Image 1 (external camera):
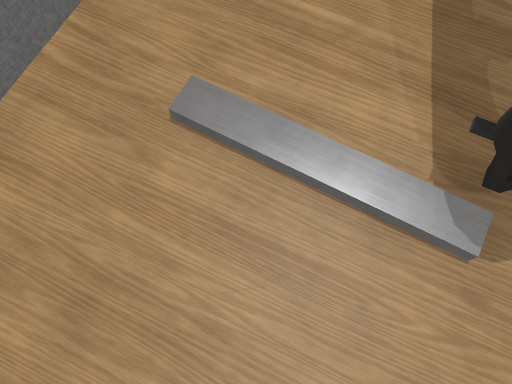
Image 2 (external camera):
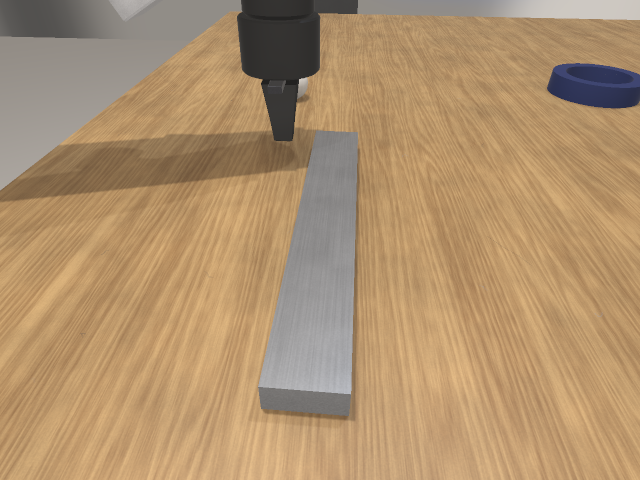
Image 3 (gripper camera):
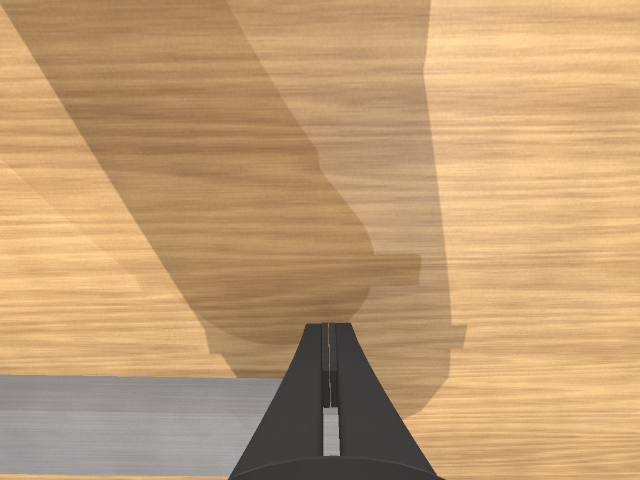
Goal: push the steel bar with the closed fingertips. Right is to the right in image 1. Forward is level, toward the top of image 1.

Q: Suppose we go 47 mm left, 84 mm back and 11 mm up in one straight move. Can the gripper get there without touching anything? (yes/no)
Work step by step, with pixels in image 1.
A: Path of the gripper's tip: (492, 181) to (458, 282)
Height above the table: 10 mm to 21 mm
After 21 mm, a finger hits the steel bar at (476, 205).
Answer: no
